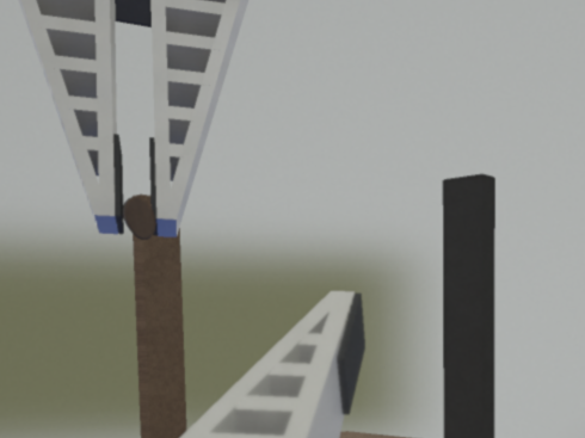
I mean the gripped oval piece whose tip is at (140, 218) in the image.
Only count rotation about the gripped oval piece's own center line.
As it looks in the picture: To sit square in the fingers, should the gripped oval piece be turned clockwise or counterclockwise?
clockwise
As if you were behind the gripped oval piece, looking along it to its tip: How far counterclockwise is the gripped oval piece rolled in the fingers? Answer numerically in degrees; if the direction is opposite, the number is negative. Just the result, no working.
-11
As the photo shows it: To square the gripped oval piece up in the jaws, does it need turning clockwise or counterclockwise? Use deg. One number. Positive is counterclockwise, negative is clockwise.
-11
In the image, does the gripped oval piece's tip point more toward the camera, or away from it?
toward
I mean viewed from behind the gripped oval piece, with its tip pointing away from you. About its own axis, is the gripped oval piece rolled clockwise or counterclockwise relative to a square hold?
clockwise
